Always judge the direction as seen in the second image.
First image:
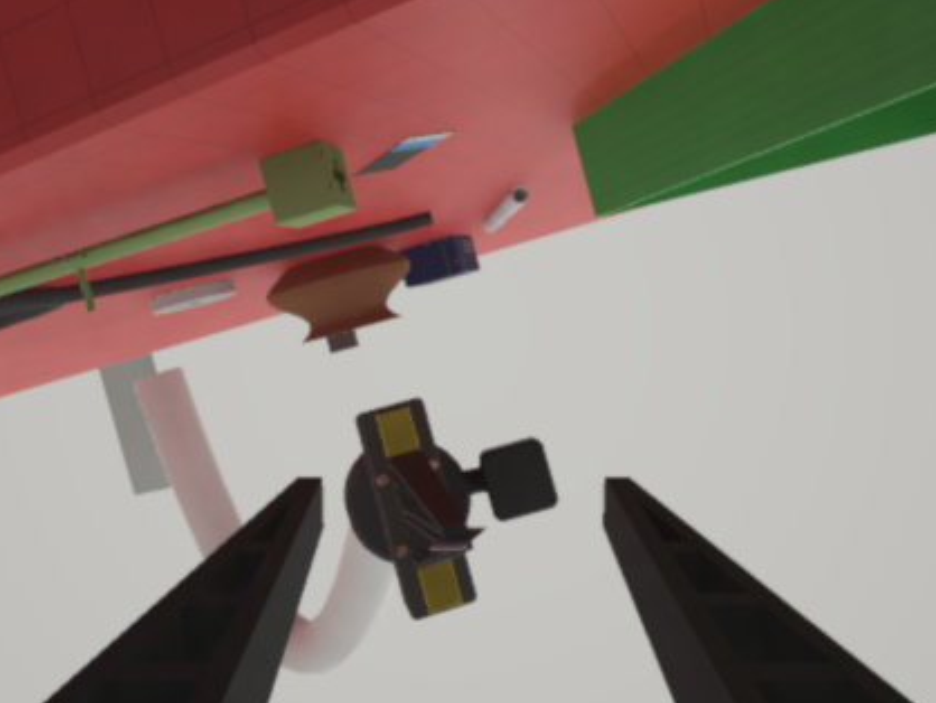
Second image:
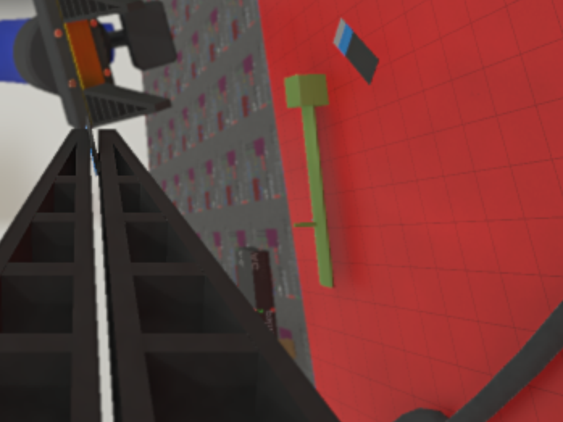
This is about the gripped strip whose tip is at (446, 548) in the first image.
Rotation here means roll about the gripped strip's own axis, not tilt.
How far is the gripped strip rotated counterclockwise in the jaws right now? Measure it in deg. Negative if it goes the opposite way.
12
